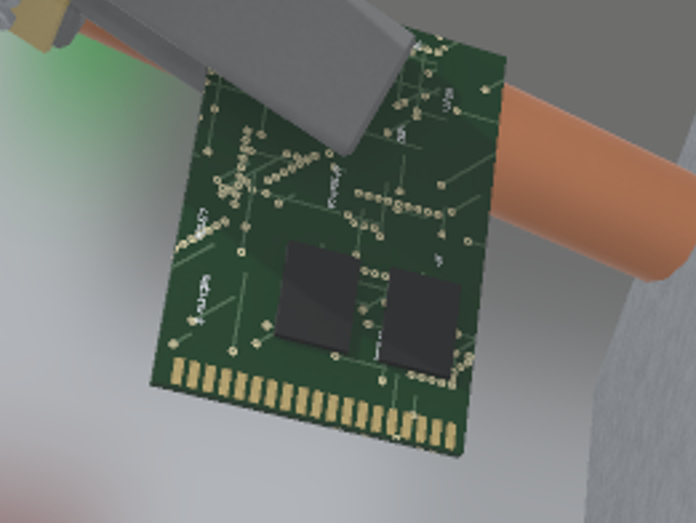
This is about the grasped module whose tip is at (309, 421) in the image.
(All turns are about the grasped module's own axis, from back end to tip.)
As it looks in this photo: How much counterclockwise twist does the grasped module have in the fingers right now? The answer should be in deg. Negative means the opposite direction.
3
